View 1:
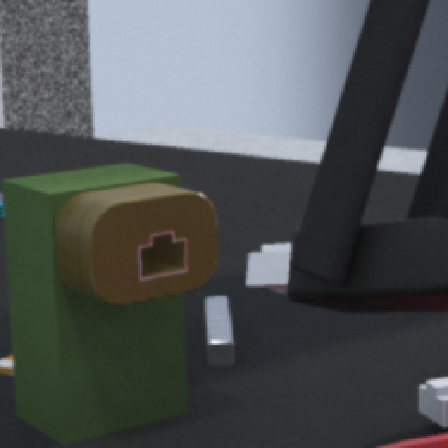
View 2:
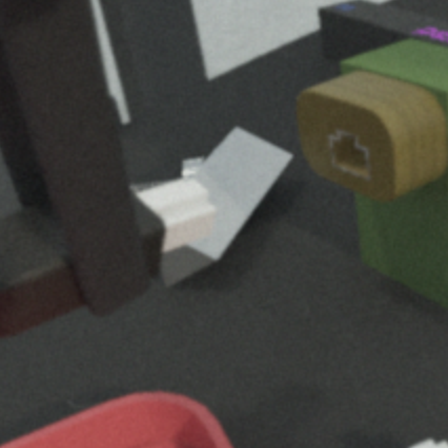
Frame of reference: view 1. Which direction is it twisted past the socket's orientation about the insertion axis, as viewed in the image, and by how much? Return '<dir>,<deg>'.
clockwise,19
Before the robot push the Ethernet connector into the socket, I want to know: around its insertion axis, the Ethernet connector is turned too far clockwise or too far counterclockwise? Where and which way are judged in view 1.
Too far clockwise
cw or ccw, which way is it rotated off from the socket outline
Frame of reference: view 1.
cw
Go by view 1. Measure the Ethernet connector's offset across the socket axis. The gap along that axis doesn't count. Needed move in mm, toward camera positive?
-2 mm
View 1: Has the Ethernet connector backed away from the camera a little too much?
No
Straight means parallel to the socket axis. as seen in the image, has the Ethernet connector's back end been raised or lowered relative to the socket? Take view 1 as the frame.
it's been raised.
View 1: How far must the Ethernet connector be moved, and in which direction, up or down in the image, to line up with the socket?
4 mm down
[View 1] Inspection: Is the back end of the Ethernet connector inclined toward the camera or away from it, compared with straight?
The back end is inclined 2° away from the camera.
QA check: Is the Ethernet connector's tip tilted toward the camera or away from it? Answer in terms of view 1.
The tip is tilted 2° toward the camera.
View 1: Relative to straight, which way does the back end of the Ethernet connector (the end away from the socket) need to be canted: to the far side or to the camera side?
Camera side
